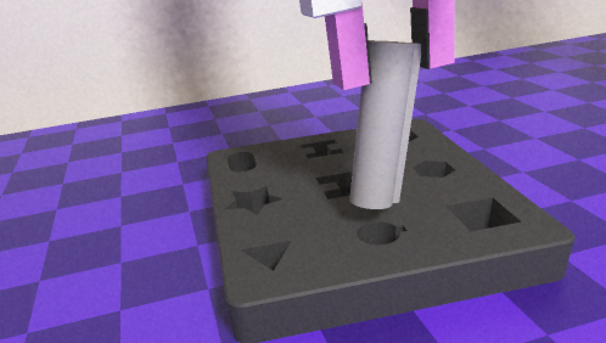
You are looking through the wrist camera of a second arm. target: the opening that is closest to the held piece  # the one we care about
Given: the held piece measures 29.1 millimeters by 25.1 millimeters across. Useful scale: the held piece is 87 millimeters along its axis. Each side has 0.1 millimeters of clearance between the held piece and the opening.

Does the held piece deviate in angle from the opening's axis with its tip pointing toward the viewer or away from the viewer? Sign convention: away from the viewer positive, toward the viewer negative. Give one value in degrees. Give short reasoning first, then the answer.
Tip at [370, 201]
50 mm back along its center line: [381, 115]
If it were straight, that would be at [371, 119]
The difference has a component of 5.2 px away from the viewer
At about 0.64 px/mm, that's 5.2 / 0.64 = 8.1 mm
Its top leans asin(8.1 / 50) = 9° that way, so its tip points toward the viewer
=> -9
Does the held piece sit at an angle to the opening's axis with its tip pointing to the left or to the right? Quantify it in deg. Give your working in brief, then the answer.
Tip at [370, 201]
50 mm back along its center line: [381, 115]
If it were straight, that would be at [371, 119]
The difference has a component of 10.4 px to the right
At about 1.88 px/mm, that's 10.4 / 1.88 = 5.5 mm
Its top leans asin(5.5 / 50) = 6° that way, so its tip points to the left
=> Left, 6°
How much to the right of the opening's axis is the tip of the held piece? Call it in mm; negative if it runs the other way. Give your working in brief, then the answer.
Tip at [370, 201], opening at [378, 232]
Gap along the axis ≈ 14.4 mm
Pushed straight in, it lands at [370, 222]
Its miss has a component of 7.5 px to the left
Scale that way ≈ 1.7 px/mm
Offset = 7.5 / 1.7 = 4.4 mm
=> -4.4
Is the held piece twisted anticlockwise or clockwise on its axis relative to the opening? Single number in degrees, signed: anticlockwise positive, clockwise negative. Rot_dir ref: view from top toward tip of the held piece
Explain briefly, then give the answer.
Across its tip, its midline runs from [347, 202] to [393, 200]
Matched to the opening, that would run from [347, 202] to [394, 201]
So it's rolled about 1° anticlockwise
=> +1
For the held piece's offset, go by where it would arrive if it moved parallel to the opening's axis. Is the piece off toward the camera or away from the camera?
away from the camera
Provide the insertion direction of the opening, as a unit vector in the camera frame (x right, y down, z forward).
[0.08, 0.83, 0.56]
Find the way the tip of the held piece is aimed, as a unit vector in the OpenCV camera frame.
[-0.05, 0.90, 0.43]
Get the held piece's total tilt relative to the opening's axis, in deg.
11°
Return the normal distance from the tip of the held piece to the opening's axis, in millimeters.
12.6 mm
